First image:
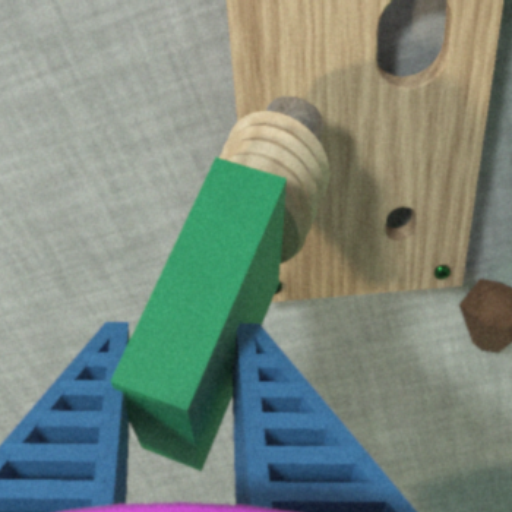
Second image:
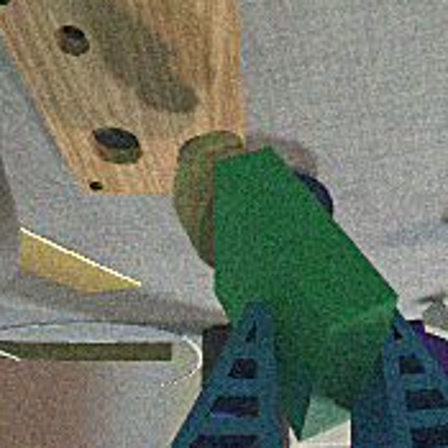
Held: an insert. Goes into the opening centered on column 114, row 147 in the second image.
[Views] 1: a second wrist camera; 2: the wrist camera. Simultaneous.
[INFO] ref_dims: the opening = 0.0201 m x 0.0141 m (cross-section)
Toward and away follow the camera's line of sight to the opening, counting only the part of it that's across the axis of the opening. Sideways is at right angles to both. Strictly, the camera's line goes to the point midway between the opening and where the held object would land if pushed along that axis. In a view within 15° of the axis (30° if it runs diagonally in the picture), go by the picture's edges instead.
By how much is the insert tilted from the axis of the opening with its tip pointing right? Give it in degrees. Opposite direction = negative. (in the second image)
-20

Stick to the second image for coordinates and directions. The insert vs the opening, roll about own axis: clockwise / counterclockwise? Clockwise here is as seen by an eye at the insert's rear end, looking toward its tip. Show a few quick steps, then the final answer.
Across its tip, its midline runs from (177, 168) to (218, 157)
Matched to the opening, that would run from (177, 170) to (218, 155)
So it's rolled about 8° clockwise
=> clockwise

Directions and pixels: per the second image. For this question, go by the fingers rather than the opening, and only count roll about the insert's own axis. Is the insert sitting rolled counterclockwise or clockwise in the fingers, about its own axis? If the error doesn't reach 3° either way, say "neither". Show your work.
Across its tip, its midline runs from (177, 168) to (218, 157)
Square in the fingers, that would run from (177, 166) to (218, 159)
So it's rolled about 5° counterclockwise
=> counterclockwise

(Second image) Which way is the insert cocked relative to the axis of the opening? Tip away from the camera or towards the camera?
away

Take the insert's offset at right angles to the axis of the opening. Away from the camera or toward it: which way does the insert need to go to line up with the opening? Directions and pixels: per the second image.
away

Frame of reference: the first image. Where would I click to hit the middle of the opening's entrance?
(413, 40)

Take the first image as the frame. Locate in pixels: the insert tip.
(295, 124)

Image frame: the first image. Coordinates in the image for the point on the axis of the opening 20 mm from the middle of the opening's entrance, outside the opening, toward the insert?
(433, 88)

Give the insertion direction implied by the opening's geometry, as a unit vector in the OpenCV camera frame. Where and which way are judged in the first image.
[0.02, -0.71, 0.71]

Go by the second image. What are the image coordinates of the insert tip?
(198, 162)

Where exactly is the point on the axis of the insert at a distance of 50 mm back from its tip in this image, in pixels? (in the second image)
(294, 306)

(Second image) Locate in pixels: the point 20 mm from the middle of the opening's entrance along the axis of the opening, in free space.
(107, 212)

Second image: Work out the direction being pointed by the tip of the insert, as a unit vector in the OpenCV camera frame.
[-0.34, -0.49, 0.80]

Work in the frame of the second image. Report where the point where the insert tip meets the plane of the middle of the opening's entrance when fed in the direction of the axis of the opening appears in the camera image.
(199, 126)

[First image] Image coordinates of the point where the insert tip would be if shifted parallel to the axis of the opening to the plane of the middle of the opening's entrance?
(291, 97)
